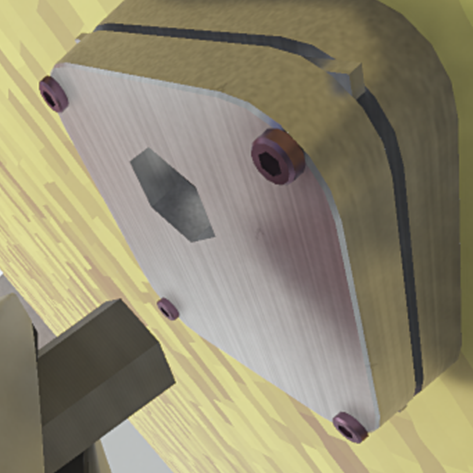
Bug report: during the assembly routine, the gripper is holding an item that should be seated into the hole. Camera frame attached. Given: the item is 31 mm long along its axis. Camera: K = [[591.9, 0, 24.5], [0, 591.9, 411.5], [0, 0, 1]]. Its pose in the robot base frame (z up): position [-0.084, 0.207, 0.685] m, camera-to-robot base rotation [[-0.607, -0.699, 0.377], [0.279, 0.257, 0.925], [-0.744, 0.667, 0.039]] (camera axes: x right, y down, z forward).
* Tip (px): [139, 340]
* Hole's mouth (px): [171, 198]
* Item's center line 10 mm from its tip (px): [82, 382]
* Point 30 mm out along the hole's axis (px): [24, 331]
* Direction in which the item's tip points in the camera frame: [0.81, -0.59, 0.02]
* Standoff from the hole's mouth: 19.1 mm
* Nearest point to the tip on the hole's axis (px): [76, 283]
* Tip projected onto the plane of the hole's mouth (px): [242, 249]
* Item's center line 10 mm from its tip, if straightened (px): [86, 388]
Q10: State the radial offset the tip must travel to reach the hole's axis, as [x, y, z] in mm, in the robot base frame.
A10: [14.3, 1.5, 0.0]
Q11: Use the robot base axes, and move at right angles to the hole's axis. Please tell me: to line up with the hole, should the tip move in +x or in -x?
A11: +x
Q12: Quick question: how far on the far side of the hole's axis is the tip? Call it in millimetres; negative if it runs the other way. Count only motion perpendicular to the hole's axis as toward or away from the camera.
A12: -7.3
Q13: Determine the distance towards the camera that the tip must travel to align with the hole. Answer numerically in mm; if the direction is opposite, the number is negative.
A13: -7.3
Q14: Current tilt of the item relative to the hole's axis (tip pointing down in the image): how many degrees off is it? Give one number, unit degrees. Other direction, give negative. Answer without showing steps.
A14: 6
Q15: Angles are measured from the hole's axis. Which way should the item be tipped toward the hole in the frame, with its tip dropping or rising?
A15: rising
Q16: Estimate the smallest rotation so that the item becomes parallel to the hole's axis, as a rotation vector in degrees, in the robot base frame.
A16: [-6, -4, 0]
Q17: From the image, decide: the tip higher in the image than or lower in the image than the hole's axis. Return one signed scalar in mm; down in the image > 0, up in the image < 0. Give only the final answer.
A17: 12.5
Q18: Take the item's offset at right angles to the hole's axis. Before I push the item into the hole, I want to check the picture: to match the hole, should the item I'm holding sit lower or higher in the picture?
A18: higher
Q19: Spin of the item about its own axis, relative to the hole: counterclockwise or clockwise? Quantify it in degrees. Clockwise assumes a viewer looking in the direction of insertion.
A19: 3° counterclockwise
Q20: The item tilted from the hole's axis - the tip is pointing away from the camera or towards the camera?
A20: Away
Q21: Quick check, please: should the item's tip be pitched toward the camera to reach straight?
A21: Yes
